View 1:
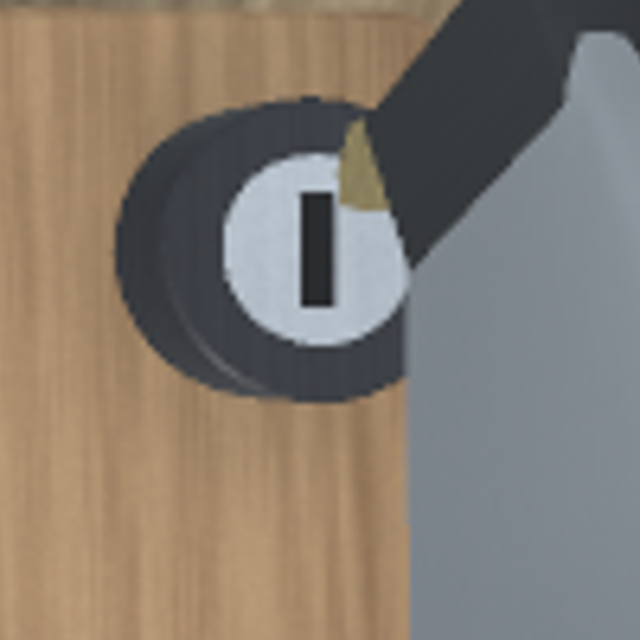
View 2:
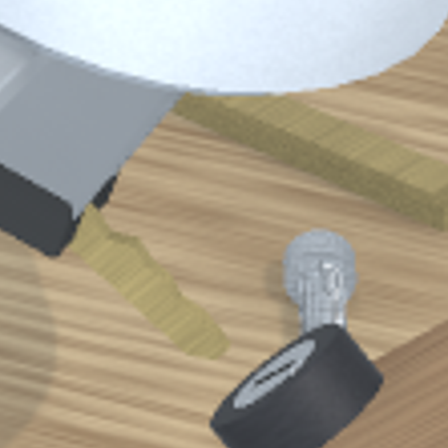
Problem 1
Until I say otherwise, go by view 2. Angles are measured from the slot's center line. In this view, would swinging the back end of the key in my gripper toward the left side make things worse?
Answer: Yes
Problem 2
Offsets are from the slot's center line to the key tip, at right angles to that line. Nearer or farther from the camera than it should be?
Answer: farther
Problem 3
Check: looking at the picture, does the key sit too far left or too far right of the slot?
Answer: Too far left
